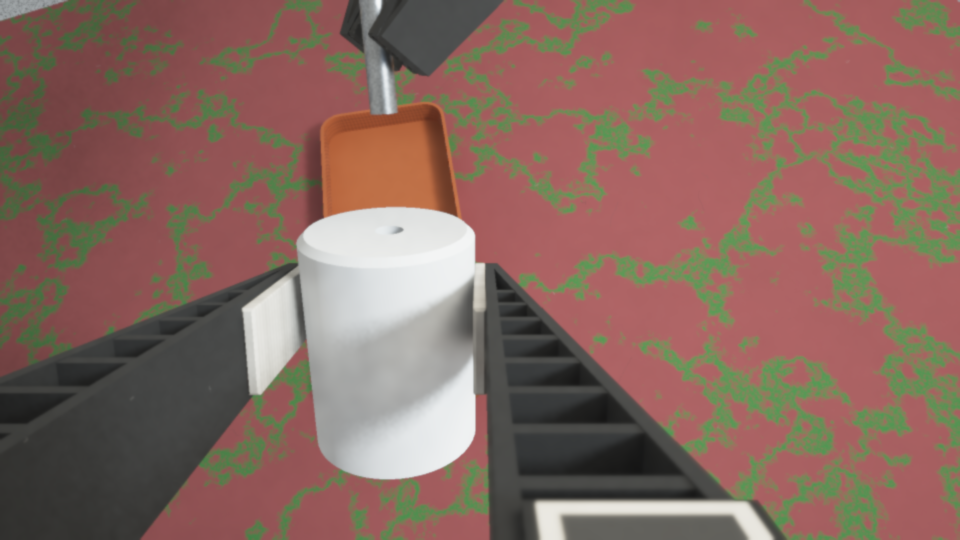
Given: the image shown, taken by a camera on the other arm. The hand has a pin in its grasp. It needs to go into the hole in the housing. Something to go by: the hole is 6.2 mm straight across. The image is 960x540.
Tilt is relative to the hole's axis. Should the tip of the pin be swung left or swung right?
It should be swung left.
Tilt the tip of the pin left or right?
Left
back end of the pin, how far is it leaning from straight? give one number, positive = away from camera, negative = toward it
+4°
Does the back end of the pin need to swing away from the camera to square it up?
No
